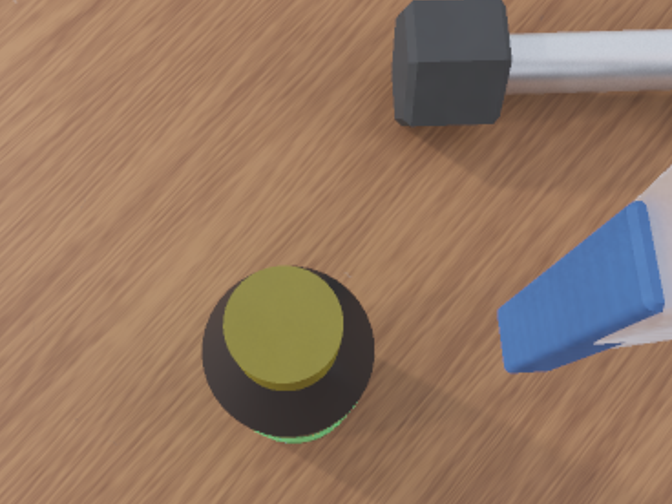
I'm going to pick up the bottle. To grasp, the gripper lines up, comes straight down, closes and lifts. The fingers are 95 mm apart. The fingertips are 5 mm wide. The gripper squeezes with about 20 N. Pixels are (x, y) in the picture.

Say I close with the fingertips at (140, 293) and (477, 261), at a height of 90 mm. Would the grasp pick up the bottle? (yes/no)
no
